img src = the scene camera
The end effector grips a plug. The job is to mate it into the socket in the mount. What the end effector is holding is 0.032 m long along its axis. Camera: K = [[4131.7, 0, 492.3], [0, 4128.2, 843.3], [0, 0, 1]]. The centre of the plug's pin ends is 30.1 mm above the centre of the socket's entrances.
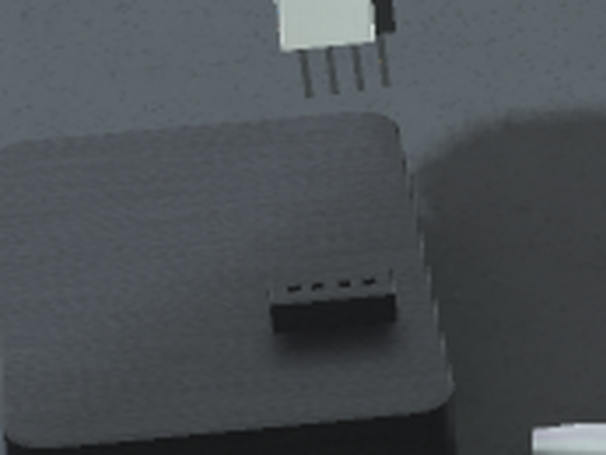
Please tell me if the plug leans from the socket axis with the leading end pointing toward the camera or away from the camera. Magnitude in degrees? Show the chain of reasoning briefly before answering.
If it were straight, the plug would be seen about 61° from end-on
It's seen about 57° from end-on
Its tail end leans 61 - 57 = 4° toward the camera, so its leading end points away from the camera
Answer: away, 4°
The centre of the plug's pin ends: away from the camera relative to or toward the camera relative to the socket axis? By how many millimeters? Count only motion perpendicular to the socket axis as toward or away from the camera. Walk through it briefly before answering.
Leading end at (347, 90), socket at (331, 284)
Gap along the axis ≈ 30.1 mm
Pushed straight in, it lands at (359, 281)
Its miss has a component of 0.8 px away from the camera
Scale that way ≈ 3.77 px/mm
Offset = 0.8 / 3.77 = 0.2 mm
Answer: away, 0.2 mm
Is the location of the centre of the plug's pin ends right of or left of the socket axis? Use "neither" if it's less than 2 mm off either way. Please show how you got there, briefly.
Leading end at (347, 90), socket at (331, 284)
Gap along the axis ≈ 30.1 mm
Pushed straight in, it lands at (359, 281)
Its miss has a component of 28.6 px right
Scale that way ≈ 7.18 px/mm
Offset = 28.6 / 7.18 = 4.0 mm
Answer: right
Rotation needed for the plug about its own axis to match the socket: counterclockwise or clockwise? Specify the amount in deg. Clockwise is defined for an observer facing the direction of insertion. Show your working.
Across its leading end, its midline runs from (305, 96) to (390, 84)
Matched to the socket, that would run from (305, 96) to (390, 83)
So it's rolled about 2° clockwise
Answer: counterclockwise, 2°
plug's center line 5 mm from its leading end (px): (343, 58)
